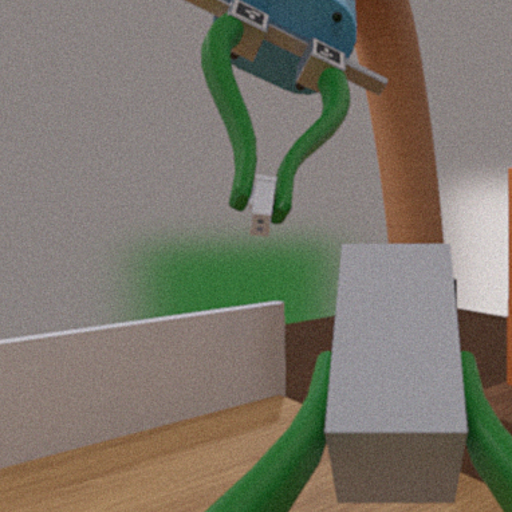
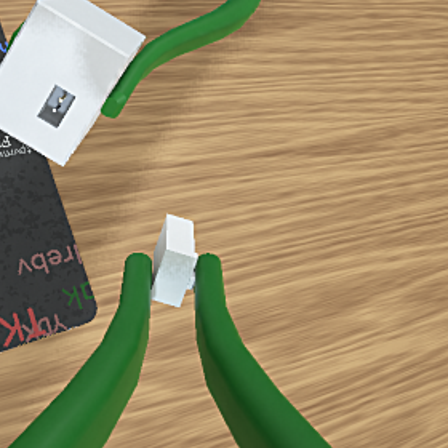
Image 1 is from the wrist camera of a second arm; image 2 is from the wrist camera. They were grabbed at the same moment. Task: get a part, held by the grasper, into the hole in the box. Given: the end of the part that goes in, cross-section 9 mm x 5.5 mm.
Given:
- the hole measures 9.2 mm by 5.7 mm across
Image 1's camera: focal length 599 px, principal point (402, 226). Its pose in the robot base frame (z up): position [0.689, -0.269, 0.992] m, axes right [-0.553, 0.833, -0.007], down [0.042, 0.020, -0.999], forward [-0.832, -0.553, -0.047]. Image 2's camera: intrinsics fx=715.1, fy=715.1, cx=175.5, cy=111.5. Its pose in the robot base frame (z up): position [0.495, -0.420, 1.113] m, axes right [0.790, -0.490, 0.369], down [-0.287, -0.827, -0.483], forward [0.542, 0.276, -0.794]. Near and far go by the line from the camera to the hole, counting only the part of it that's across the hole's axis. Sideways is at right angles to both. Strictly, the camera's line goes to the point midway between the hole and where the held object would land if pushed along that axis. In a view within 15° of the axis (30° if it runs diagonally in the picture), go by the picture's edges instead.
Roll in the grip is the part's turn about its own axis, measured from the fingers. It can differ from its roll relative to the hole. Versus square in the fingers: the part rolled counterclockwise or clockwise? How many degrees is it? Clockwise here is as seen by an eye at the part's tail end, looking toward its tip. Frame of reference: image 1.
18 deg clockwise
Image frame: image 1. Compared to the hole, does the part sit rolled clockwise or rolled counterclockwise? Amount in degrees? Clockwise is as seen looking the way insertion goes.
13 deg counterclockwise
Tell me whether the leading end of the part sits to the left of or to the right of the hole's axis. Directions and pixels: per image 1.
left
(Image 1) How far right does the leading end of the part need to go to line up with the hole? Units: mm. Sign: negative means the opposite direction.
35.0
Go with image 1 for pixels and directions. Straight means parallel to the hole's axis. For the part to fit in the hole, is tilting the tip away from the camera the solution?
Yes
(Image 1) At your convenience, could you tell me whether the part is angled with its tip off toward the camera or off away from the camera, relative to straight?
Toward
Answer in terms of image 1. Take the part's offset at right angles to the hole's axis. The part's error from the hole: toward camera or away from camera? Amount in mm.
Away from camera, 9.1 mm.
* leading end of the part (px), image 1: (260, 225)
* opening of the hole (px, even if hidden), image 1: (381, 295)
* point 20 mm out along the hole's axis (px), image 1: (382, 239)
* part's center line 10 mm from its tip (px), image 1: (263, 203)
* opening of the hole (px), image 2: (56, 106)
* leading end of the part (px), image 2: (173, 236)
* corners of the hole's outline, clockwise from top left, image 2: (55, 84), (76, 96), (57, 128), (36, 116)
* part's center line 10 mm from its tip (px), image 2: (173, 259)
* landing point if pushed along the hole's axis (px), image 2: (178, 192)
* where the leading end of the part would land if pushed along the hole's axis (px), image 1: (242, 302)
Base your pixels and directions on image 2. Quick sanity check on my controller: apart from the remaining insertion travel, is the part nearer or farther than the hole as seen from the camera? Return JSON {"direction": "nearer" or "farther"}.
{"direction": "farther"}
